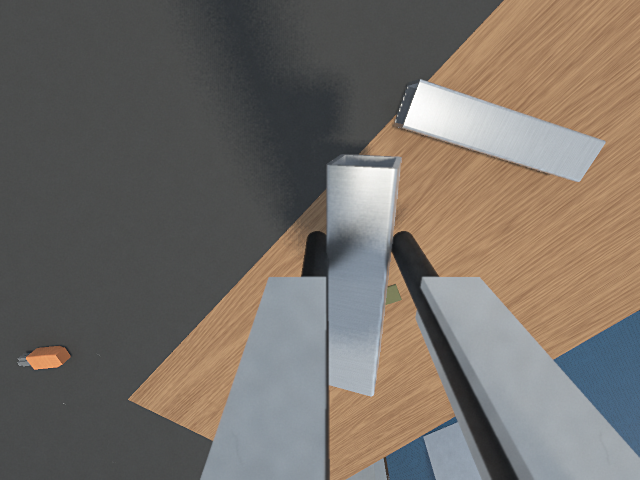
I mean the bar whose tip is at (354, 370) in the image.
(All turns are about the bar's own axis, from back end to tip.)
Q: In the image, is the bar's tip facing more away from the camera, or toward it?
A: Away
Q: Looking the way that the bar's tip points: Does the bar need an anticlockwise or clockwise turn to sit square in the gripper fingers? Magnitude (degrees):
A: Anticlockwise, 17°
